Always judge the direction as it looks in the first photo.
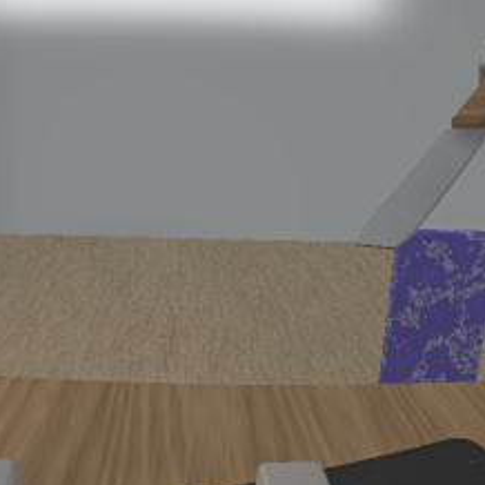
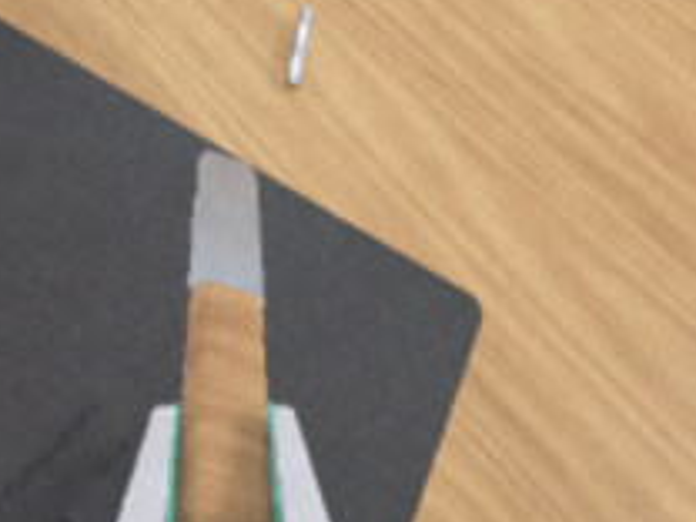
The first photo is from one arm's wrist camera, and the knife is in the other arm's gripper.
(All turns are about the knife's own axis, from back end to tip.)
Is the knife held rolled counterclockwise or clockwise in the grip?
counterclockwise
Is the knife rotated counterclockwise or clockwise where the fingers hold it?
counterclockwise
